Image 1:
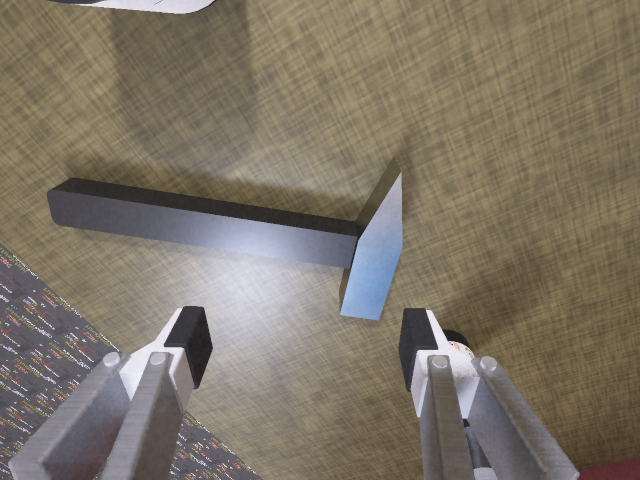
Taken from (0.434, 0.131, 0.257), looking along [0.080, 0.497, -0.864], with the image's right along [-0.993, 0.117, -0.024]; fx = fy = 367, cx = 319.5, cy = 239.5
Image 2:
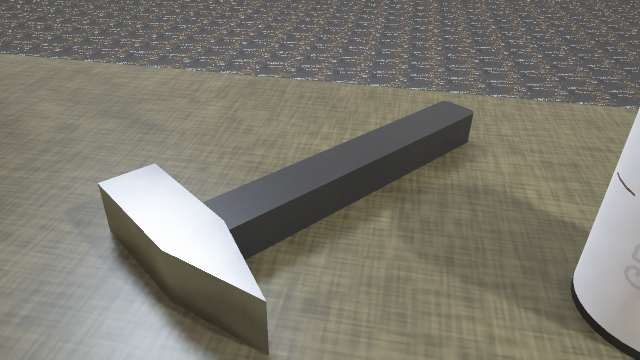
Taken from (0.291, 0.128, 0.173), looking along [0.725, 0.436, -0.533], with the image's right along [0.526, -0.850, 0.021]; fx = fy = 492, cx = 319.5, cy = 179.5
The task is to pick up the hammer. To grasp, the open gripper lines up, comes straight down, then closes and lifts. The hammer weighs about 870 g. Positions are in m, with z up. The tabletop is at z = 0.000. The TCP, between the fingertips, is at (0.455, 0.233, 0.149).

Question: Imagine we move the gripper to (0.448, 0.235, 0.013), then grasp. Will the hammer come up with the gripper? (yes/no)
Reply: no
